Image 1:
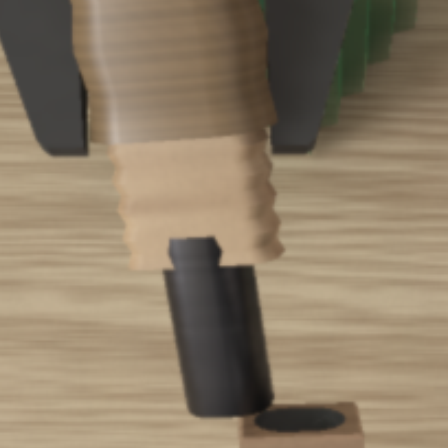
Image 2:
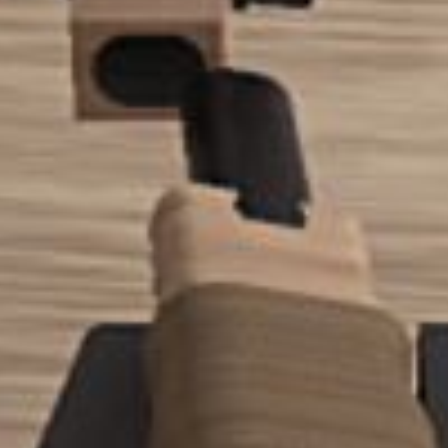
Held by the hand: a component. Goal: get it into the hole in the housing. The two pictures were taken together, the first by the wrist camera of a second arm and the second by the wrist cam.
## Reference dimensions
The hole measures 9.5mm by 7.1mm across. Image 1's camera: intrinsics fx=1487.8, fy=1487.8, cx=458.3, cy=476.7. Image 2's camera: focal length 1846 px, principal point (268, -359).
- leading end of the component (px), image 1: (231, 406)
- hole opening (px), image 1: (299, 419)
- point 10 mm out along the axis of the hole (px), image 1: (297, 327)
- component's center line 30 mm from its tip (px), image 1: (183, 117)
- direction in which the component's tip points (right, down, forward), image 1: [0.10, 0.92, 0.39]
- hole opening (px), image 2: (149, 70)
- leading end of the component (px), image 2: (235, 104)
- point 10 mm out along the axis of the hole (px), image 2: (141, 144)
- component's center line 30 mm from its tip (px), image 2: (278, 372)
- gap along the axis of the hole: 0.6 mm
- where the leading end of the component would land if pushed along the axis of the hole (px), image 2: (236, 99)
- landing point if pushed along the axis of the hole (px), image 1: (231, 412)

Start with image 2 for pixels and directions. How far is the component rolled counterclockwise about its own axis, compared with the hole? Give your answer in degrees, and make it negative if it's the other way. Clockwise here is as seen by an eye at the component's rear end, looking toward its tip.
-17

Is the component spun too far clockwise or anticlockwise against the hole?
clockwise

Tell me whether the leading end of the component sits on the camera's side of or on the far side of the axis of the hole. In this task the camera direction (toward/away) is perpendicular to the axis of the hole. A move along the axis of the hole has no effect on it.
far side

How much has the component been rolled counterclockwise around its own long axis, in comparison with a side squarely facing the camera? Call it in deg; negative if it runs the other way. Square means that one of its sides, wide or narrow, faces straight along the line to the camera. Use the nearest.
-24

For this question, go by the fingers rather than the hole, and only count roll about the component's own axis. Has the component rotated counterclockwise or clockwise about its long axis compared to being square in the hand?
clockwise

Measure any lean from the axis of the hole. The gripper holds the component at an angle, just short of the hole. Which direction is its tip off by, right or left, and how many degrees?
Left, 6 degrees

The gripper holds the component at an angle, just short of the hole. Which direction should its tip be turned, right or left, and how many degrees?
Right, 6 degrees

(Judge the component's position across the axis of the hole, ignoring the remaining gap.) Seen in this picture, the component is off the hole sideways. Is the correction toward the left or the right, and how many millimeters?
Toward the left, 7.2 mm

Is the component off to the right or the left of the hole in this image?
The right

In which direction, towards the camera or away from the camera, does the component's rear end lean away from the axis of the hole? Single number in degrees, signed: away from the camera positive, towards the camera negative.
0
